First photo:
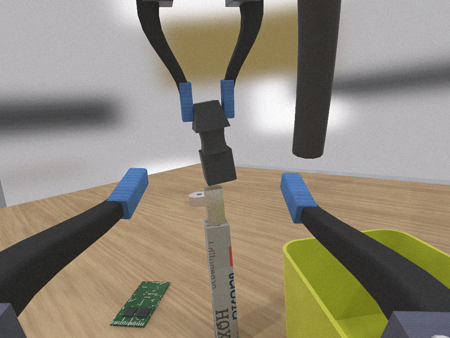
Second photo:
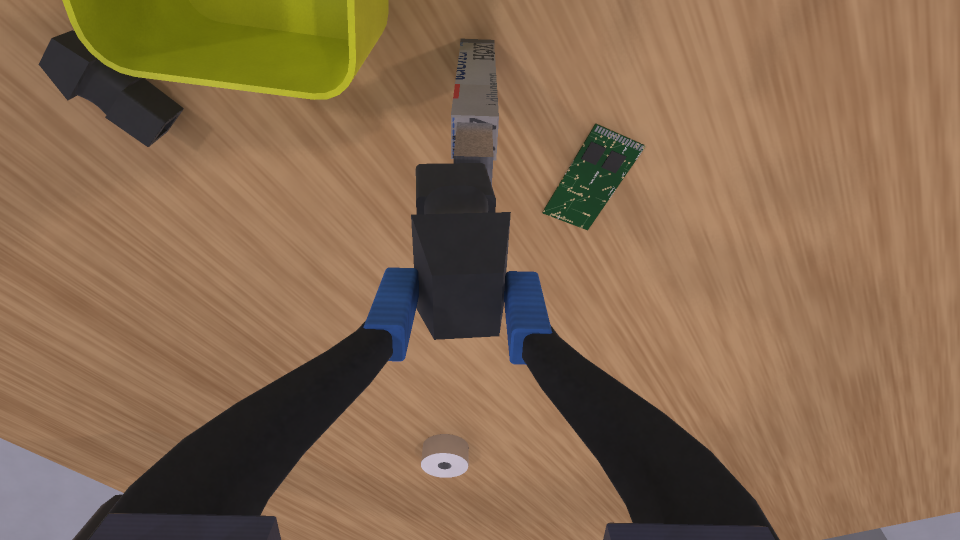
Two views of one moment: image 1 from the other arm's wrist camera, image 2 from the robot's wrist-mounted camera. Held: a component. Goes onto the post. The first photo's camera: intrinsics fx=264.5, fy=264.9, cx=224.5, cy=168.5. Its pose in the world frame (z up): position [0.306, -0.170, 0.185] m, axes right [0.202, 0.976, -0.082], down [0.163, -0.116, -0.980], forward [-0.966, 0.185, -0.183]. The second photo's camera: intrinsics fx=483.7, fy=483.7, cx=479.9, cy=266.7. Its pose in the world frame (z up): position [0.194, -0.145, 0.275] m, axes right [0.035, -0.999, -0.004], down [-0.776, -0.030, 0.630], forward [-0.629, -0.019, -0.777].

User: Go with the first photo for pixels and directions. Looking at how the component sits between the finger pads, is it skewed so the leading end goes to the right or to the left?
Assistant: right
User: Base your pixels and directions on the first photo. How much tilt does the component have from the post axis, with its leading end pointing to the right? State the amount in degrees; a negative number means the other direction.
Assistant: 5.8
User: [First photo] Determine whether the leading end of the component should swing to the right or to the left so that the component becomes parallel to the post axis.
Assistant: left
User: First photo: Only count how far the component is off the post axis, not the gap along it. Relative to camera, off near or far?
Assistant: Far
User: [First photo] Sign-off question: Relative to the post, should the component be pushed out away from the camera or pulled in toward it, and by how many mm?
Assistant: In toward the camera, 6 mm
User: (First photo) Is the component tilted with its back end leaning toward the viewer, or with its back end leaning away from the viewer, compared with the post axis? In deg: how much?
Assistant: toward, 5.9°
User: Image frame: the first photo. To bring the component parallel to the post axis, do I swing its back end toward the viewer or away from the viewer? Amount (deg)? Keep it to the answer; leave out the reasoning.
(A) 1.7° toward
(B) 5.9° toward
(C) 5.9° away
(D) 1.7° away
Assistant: C
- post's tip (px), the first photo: (212, 187)
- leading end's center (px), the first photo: (220, 178)
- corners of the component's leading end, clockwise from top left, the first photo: (204, 178), (230, 171), (237, 179), (208, 186)
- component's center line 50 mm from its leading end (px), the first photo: (207, 111)
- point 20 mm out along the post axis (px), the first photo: (210, 160)
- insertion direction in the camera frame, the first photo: [0.08, 0.98, 0.18]
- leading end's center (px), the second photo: (451, 195)
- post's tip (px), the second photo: (473, 174)
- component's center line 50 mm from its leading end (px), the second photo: (464, 289)
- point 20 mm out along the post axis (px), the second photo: (471, 207)
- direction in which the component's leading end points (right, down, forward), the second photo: [-0.11, -0.56, 0.82]
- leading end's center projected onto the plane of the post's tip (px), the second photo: (451, 187)
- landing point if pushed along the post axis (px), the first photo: (220, 185)
